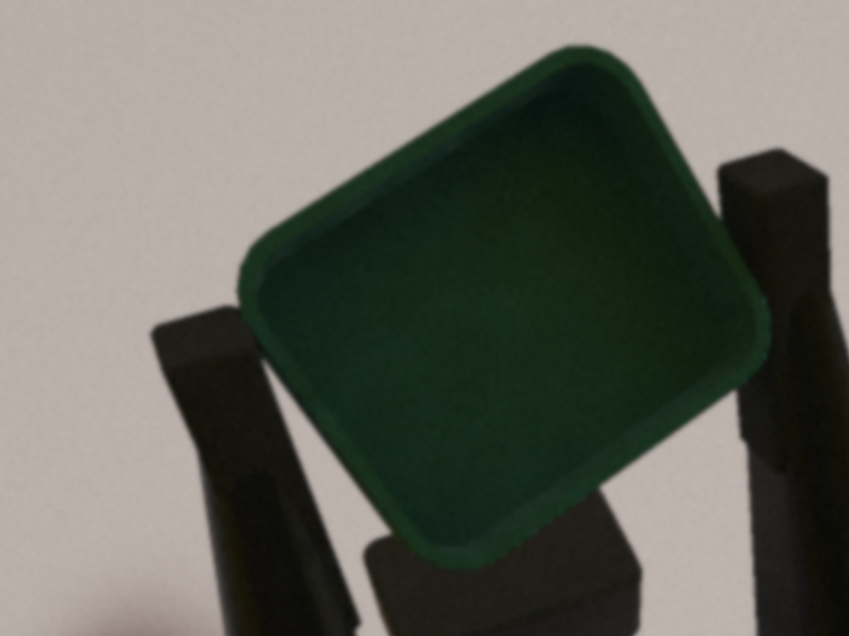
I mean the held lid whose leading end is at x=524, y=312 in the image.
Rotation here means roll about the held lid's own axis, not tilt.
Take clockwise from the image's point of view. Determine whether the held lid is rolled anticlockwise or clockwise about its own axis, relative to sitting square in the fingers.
Anticlockwise
